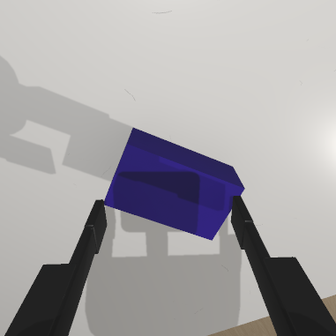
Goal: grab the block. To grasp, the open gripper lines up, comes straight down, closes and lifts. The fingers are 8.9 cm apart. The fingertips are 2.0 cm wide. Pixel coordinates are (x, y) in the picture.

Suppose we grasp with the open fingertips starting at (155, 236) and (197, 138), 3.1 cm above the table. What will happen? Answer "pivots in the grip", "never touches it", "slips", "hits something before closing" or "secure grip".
secure grip
